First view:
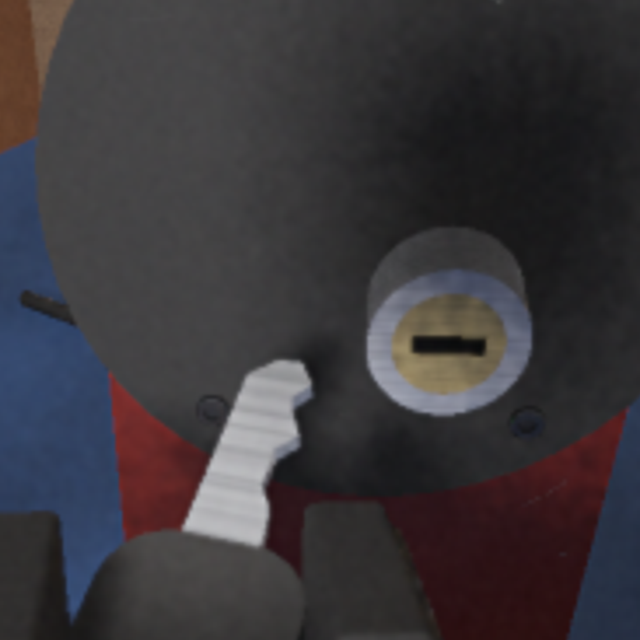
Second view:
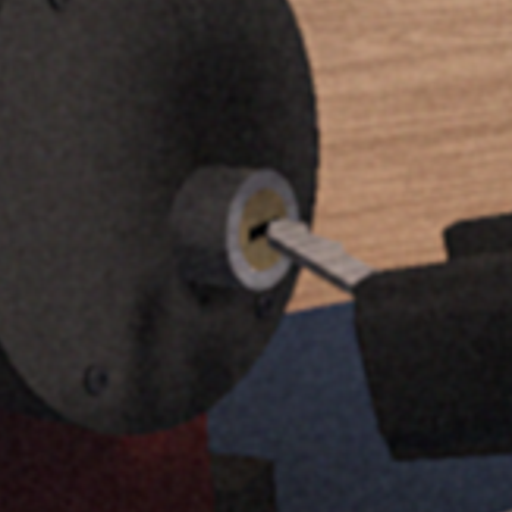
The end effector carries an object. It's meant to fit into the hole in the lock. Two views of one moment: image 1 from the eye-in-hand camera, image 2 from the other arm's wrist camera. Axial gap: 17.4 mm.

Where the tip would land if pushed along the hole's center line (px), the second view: [191, 219]
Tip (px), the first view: [291, 367]

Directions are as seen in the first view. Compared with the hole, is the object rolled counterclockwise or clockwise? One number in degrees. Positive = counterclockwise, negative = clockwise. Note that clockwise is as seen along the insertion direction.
+2
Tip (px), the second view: [276, 226]
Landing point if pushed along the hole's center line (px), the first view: [299, 298]
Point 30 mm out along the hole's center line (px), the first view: [458, 478]
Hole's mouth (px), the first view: [448, 345]
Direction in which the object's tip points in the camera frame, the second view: [-0.64, -0.34, 0.69]

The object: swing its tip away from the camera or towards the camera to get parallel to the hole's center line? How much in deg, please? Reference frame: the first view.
Away, 16 degrees
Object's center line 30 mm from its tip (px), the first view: [212, 568]
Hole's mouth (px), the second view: [264, 229]
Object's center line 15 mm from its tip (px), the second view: [340, 264]

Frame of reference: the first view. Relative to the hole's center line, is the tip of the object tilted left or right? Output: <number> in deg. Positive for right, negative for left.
+14

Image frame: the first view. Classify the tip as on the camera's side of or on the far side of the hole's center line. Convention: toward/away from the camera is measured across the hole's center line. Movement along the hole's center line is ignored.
Camera's side

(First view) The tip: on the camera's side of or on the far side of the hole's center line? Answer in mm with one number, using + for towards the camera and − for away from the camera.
+7.4

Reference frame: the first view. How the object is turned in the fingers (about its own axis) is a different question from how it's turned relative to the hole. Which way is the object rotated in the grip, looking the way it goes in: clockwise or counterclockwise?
counterclockwise

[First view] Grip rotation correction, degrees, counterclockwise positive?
-7°
